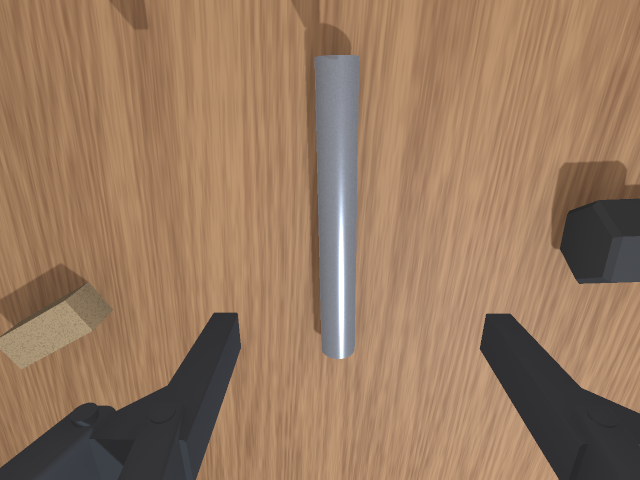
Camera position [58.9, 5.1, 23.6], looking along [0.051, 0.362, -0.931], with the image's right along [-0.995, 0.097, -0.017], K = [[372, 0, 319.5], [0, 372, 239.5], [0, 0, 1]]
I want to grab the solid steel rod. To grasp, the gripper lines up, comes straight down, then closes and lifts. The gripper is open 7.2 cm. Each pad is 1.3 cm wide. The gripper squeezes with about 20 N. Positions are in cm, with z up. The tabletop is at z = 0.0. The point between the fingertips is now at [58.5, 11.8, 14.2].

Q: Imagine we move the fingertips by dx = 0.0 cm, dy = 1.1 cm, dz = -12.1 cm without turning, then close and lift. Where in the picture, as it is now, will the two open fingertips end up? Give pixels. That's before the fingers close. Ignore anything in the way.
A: [285, 228] and [403, 227]

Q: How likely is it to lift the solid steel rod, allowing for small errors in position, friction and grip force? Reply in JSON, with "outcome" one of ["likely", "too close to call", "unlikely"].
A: {"outcome": "unlikely"}
